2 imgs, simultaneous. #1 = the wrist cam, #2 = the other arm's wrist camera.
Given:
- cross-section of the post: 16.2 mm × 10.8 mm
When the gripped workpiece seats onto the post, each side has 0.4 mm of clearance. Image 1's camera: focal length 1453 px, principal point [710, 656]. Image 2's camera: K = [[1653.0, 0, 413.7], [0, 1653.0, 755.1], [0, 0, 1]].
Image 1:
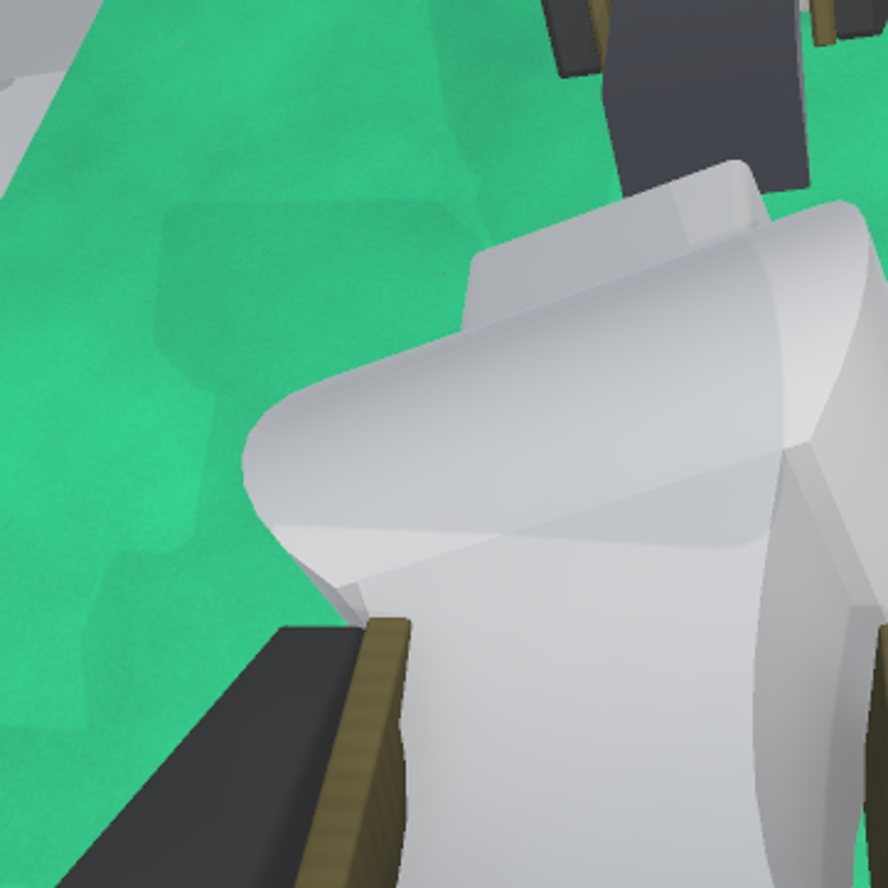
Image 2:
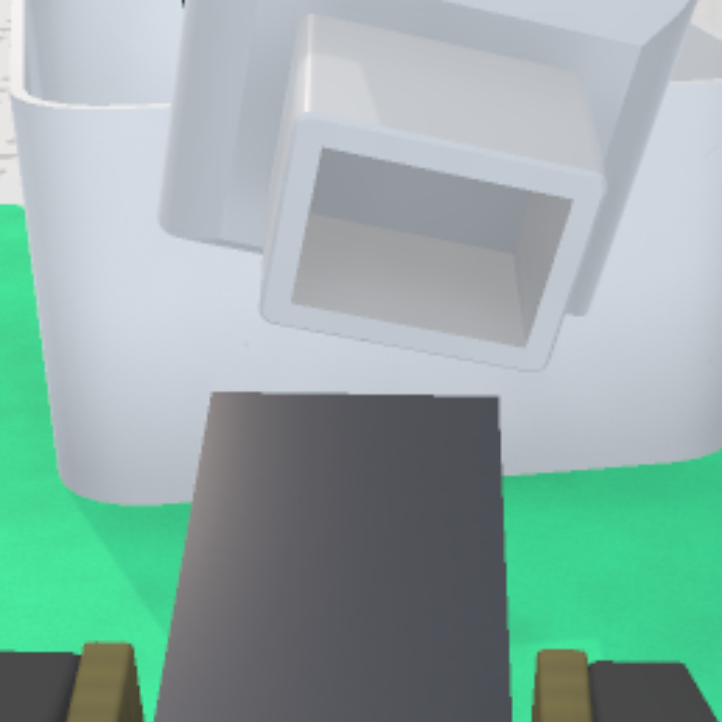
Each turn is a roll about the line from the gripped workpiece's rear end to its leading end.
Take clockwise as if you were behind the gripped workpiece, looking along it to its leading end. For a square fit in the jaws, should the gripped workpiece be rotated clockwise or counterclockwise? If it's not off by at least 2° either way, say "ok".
clockwise
